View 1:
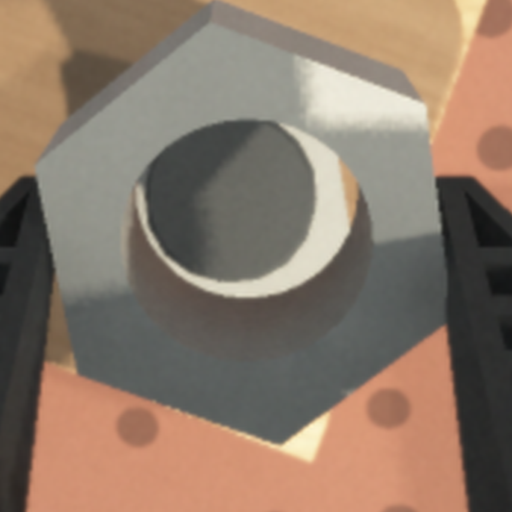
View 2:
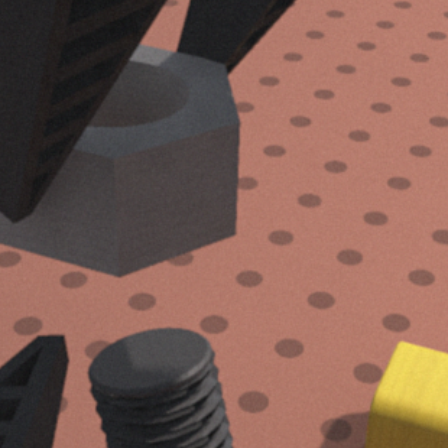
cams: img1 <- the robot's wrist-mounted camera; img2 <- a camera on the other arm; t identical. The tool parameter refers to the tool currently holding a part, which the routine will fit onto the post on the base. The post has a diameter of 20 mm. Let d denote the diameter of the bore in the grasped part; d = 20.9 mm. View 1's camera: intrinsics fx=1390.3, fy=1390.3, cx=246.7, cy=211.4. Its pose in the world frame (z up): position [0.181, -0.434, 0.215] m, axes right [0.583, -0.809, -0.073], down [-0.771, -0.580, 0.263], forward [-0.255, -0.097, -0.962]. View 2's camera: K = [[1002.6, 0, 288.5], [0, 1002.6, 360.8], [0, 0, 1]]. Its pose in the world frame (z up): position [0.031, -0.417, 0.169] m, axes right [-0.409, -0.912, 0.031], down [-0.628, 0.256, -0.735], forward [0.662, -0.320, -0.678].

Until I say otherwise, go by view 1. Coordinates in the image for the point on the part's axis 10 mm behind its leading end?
[246, 220]
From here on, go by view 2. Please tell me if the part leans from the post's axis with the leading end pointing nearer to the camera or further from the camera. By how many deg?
further, 12°
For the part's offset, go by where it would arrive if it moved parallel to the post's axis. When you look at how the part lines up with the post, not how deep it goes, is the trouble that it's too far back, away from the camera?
Yes
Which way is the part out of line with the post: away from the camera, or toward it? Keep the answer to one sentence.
It is out of line away from the camera.
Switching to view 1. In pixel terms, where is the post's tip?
[230, 196]
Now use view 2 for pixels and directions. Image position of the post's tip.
[148, 356]
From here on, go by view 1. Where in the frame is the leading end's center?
[246, 192]
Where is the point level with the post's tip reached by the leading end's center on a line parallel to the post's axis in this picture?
[240, 195]
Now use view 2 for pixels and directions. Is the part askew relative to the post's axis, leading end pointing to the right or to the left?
left
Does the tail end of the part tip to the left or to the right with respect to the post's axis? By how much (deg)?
right, 10°
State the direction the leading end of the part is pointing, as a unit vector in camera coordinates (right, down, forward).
[-0.07, 0.77, 0.63]
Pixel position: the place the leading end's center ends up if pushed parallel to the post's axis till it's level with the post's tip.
[152, 352]
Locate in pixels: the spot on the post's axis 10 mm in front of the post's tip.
[134, 298]
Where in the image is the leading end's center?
[115, 204]
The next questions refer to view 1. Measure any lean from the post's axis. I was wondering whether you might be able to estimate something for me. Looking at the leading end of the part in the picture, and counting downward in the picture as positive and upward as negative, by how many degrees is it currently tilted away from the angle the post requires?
-15°
